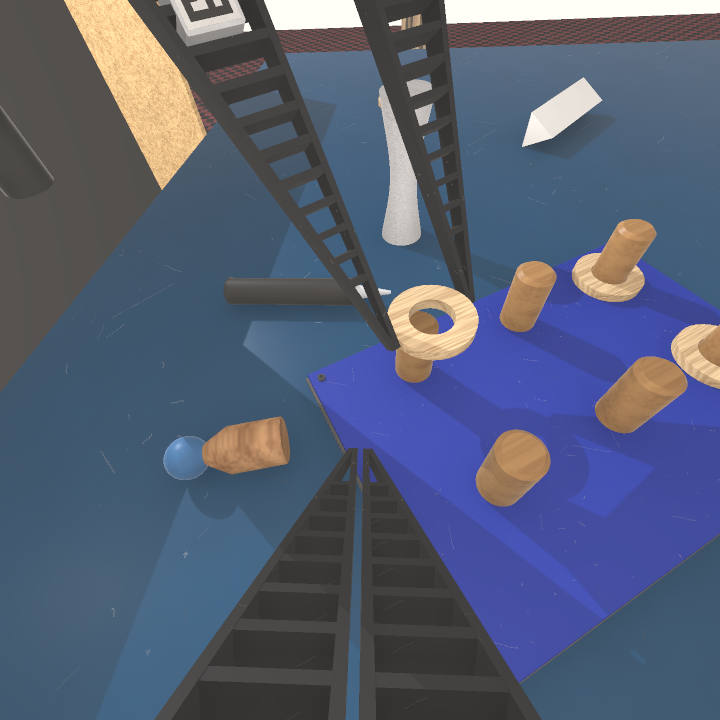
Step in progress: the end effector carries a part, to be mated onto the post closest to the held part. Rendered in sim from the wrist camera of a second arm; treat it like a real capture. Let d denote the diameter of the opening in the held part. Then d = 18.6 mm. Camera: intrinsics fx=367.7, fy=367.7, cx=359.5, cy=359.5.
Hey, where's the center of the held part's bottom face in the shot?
(431, 324)
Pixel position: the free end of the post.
(418, 322)
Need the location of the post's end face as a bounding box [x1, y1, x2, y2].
[401, 311, 434, 335]
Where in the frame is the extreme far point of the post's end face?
(419, 311)
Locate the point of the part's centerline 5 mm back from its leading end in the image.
(432, 316)
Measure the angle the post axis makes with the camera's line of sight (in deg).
42
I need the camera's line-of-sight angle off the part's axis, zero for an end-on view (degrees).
41
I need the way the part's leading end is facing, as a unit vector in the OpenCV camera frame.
[0.07, 0.57, 0.82]
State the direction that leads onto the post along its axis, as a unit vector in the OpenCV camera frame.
[0.06, 0.58, 0.81]
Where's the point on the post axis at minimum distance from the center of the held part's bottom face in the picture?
(418, 318)
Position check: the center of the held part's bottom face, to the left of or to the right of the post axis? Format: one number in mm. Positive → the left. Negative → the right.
-5
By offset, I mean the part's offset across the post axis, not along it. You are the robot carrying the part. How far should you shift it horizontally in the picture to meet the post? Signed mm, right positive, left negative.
-5 mm
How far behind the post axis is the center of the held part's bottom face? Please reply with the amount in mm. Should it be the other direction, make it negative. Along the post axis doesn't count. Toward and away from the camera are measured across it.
-3
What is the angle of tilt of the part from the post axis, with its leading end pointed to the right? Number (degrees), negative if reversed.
+1
